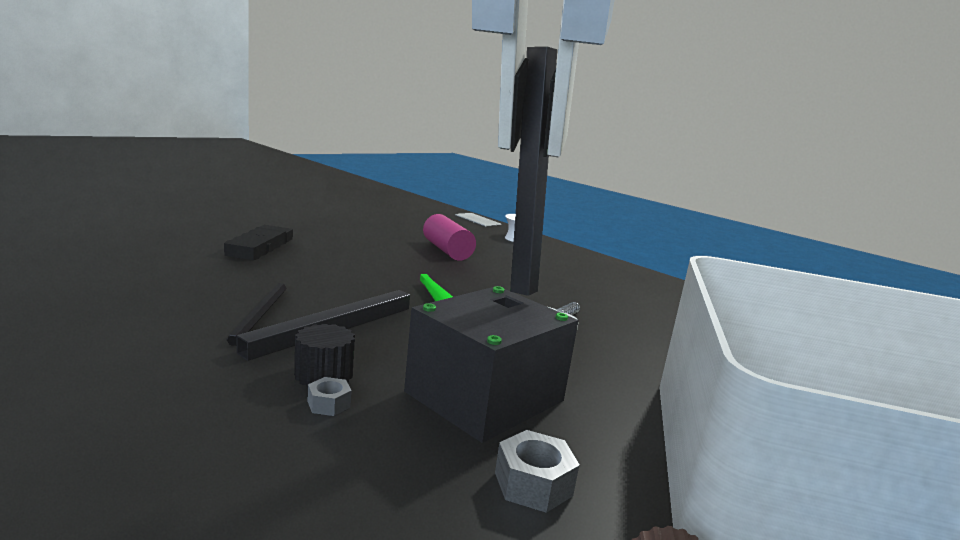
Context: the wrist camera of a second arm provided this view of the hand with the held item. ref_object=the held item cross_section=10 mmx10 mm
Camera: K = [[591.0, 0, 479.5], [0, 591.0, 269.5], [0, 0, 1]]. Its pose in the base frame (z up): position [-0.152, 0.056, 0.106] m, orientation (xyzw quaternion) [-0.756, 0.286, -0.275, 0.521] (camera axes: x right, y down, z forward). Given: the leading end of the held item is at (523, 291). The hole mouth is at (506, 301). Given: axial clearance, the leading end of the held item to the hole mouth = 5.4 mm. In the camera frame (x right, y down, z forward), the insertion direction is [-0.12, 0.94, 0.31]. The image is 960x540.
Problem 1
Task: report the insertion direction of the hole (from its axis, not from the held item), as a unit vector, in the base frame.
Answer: [0.00, 0.00, -1.00]

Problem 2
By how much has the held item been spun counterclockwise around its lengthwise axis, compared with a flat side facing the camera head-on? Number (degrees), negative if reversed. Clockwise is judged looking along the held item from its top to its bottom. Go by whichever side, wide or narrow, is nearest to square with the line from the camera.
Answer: -27

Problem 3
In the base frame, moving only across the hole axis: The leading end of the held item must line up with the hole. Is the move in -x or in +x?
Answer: -x

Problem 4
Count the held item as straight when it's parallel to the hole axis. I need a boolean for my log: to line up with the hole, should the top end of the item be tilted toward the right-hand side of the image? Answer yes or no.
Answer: yes

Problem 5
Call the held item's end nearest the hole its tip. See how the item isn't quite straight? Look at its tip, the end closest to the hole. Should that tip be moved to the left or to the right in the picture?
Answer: Left

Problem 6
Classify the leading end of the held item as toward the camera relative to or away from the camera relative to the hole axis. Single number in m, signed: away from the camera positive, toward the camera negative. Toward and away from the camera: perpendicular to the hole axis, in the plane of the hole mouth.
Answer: 0.0020

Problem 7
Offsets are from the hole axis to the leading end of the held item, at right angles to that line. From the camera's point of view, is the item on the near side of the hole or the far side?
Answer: The far side.

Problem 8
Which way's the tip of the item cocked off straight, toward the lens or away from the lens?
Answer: Toward

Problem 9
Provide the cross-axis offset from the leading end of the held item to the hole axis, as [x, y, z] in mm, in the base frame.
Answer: [-6.0, 4.5, 0.0]

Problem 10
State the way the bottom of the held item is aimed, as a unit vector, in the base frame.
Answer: [0.00, -0.09, -1.00]

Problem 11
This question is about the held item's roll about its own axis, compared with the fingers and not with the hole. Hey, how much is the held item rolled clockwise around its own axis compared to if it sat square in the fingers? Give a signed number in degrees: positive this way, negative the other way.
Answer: 19
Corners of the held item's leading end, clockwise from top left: (509, 291), (519, 287), (538, 291), (528, 295)
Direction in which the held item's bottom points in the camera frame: [-0.05, 0.97, 0.25]
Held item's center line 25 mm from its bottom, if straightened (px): (531, 240)
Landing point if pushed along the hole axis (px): (522, 302)
